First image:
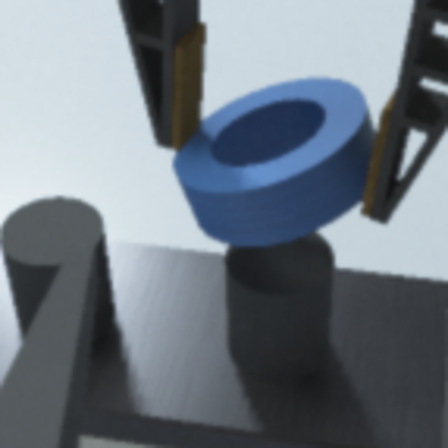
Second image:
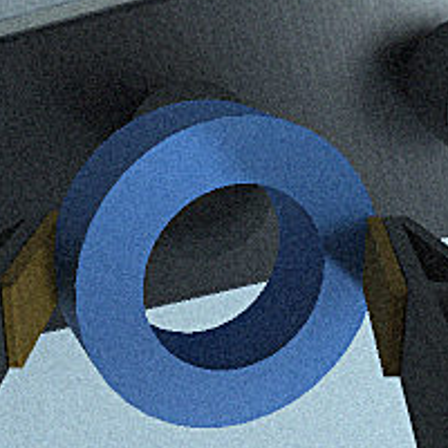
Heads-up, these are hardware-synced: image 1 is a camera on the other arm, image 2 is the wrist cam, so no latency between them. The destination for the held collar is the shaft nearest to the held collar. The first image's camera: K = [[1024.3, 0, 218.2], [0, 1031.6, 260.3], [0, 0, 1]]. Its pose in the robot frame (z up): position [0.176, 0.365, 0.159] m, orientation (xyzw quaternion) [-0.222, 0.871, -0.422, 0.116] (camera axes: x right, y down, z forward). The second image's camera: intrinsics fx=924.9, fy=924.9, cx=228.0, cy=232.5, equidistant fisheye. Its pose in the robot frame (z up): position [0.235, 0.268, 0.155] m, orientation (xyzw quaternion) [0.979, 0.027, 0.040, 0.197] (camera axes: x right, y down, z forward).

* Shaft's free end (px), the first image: x=279, y=257
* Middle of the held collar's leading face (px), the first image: x=287, y=185
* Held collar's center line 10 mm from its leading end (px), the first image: x=270, y=139
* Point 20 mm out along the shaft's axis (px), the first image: x=280, y=172
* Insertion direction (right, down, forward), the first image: [0.03, 0.74, 0.67]
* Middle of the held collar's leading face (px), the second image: x=198, y=248
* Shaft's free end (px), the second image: x=195, y=186
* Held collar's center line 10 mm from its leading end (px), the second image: x=231, y=275
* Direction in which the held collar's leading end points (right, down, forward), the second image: [-0.39, -0.27, 0.88]
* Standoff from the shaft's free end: 14 mm
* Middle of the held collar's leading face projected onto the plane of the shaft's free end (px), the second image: x=196, y=212
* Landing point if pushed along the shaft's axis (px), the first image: x=286, y=245
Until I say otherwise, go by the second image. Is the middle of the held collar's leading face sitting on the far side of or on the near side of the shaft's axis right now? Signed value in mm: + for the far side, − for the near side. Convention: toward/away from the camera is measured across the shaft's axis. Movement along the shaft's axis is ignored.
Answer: +4
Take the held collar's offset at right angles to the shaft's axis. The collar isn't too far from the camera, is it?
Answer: Yes, it is.
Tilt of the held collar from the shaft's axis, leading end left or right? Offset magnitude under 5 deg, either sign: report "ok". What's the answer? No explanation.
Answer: Left
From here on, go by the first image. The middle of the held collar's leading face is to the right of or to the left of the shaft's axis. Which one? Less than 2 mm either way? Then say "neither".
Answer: neither
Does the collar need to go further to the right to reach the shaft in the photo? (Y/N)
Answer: N
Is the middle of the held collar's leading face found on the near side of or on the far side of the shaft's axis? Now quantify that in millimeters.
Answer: Far side, 3 mm
